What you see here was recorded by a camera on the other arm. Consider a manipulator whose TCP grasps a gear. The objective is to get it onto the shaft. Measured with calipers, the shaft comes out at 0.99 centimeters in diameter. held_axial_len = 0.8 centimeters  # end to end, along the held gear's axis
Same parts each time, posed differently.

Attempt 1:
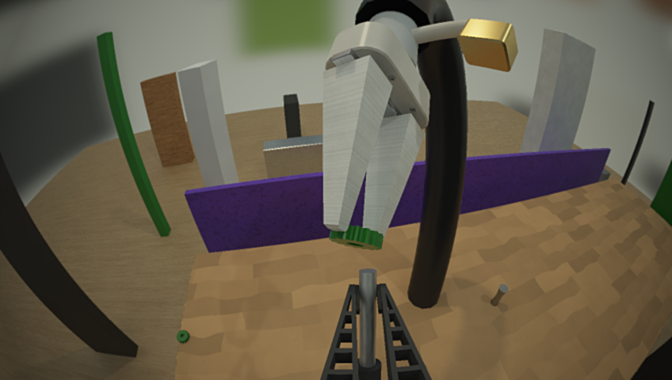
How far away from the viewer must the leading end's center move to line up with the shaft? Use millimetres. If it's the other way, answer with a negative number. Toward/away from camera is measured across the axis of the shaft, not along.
-5.2

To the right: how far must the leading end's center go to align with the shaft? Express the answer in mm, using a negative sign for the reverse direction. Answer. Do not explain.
6.9

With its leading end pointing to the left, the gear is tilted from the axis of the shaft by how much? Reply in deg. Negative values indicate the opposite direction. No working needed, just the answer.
12
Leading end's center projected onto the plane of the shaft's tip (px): x=355, y=268

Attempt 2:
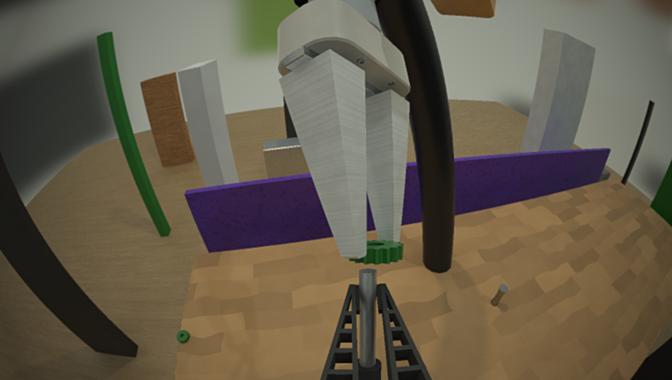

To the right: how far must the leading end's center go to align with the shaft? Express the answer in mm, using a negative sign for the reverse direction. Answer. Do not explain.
-4.4

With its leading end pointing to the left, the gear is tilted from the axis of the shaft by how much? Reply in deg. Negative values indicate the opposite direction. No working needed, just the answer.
0
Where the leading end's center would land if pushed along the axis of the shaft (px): x=375, y=270

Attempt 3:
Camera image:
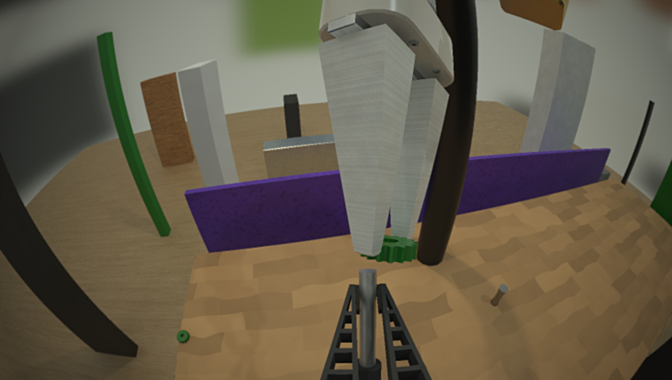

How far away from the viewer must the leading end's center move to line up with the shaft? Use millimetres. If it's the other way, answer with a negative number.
6.8

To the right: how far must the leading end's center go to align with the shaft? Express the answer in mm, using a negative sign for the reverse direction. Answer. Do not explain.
-10.7

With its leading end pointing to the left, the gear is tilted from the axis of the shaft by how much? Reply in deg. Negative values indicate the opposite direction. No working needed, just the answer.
5
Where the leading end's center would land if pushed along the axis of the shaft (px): x=387, y=274

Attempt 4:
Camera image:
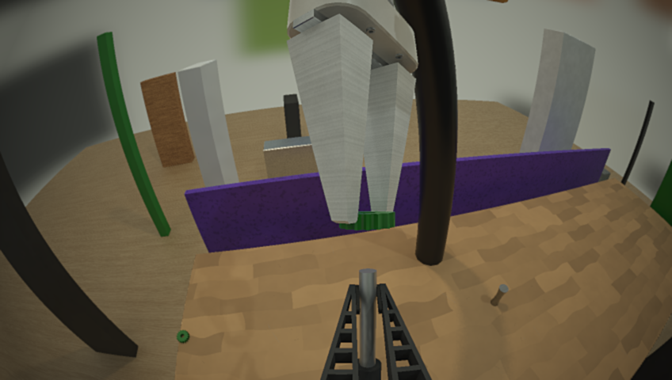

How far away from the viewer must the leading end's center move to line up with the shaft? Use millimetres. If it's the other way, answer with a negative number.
0.0

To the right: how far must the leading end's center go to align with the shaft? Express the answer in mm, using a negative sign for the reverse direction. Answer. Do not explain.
0.0

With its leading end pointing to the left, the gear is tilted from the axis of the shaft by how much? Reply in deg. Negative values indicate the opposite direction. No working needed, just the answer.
0
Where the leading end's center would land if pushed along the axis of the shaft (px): x=367, y=270
